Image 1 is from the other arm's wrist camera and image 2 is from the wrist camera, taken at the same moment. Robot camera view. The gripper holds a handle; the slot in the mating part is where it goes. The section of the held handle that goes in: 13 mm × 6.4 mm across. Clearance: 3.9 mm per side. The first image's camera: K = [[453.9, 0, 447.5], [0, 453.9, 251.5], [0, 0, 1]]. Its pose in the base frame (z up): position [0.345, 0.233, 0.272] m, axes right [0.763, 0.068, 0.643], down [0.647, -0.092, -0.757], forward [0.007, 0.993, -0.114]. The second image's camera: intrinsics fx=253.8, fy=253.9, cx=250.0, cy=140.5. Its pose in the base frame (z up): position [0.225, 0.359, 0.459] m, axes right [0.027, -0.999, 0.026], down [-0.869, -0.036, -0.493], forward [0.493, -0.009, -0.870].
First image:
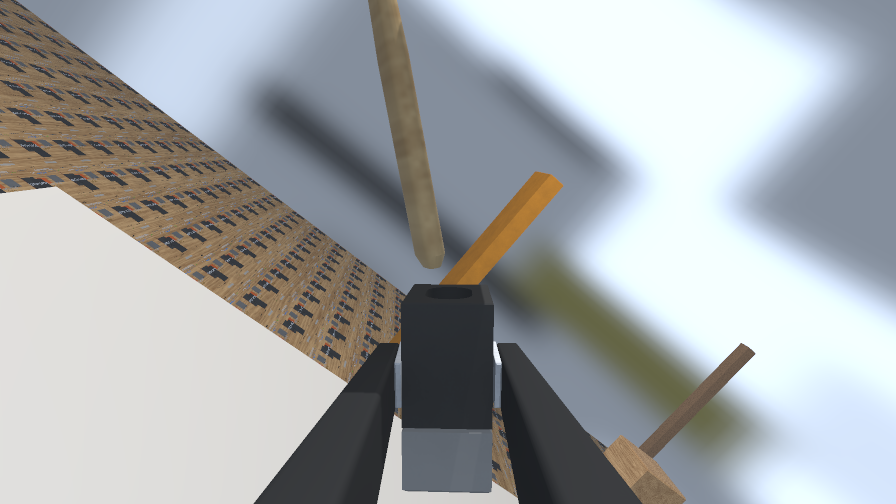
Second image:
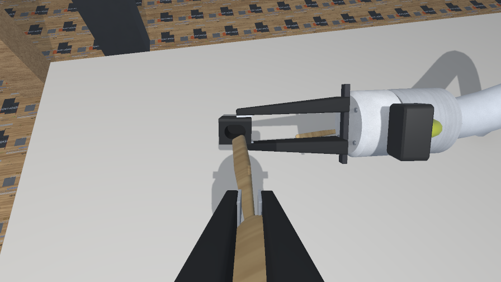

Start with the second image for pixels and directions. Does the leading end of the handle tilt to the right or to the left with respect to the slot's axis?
Left

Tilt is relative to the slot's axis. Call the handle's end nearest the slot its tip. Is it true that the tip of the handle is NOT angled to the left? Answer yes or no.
no

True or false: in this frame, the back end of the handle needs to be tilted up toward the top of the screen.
True

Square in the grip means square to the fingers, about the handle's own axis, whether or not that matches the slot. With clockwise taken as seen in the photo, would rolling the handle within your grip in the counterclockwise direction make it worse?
Yes

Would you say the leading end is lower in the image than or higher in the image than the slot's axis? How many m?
0.0050 m lower

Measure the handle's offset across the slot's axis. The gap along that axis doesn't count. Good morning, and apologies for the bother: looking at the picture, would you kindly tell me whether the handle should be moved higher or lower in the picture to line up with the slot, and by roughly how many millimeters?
Higher, by 5.0 mm

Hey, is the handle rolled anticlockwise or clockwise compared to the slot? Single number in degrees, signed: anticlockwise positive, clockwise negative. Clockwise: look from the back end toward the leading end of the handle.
+29

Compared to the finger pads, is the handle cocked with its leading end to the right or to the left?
Left
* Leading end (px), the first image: [432, 266]
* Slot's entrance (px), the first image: [449, 292]
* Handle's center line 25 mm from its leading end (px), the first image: [416, 183]
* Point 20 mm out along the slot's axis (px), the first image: [449, 228]
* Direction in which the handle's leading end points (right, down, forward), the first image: [0.18, 0.97, 0.17]
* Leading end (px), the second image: [238, 138]
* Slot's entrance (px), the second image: [235, 131]
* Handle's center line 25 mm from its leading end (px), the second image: [239, 148]
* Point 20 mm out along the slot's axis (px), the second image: [233, 135]
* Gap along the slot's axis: 0.0086 m
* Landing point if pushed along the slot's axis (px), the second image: [238, 136]
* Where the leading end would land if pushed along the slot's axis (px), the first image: [432, 294]
